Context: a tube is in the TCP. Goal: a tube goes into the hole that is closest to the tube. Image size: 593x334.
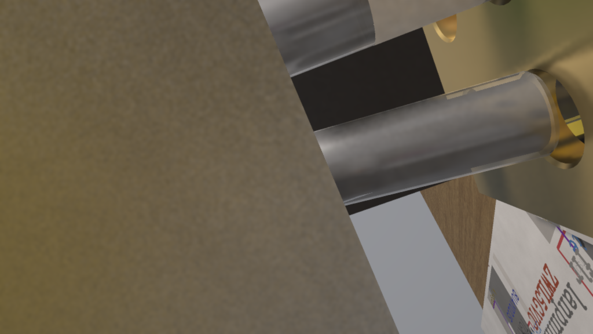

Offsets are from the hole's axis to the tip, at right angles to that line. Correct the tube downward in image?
Yes
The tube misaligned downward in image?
No
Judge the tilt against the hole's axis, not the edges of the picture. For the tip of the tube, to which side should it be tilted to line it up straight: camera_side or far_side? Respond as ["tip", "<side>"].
["tip", "far_side"]
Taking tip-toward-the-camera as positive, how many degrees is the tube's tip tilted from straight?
6 degrees
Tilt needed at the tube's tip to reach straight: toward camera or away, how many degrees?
Away, 6°
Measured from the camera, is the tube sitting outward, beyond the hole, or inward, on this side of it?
Inward
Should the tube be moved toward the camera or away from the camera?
away from the camera
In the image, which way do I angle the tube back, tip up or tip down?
Tip up
